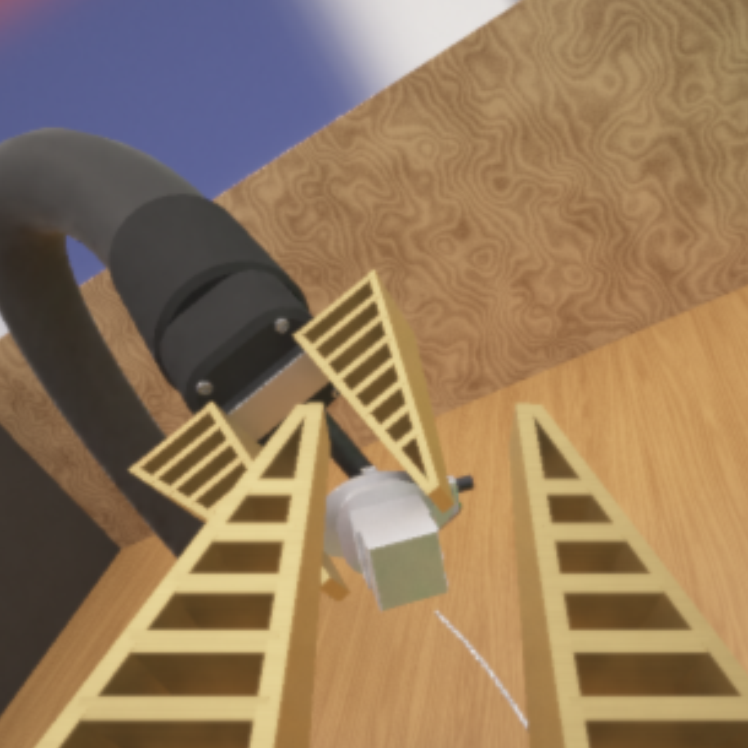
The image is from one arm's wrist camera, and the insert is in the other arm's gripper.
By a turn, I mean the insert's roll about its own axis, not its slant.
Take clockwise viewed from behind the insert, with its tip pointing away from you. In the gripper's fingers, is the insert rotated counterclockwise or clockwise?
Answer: Counterclockwise
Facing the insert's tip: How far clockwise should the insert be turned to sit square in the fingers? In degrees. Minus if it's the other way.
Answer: -27
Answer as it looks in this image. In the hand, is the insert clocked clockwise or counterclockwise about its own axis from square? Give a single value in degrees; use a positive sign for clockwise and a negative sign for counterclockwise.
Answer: 27
